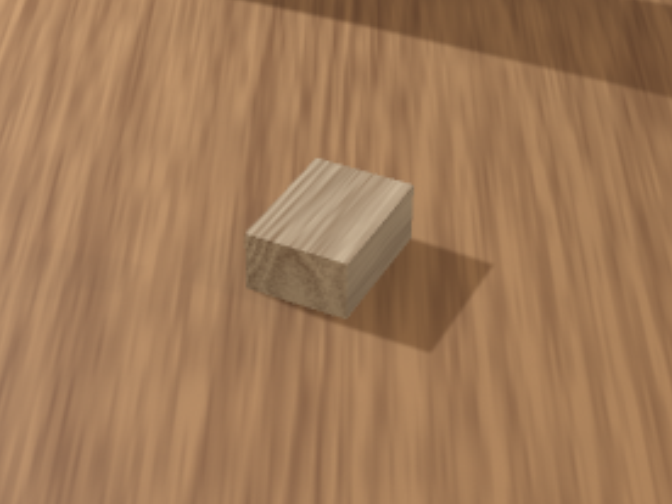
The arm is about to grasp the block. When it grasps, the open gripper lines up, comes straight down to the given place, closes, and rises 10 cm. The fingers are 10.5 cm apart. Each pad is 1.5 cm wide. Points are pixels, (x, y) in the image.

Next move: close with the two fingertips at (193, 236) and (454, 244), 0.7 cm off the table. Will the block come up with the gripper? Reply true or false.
true
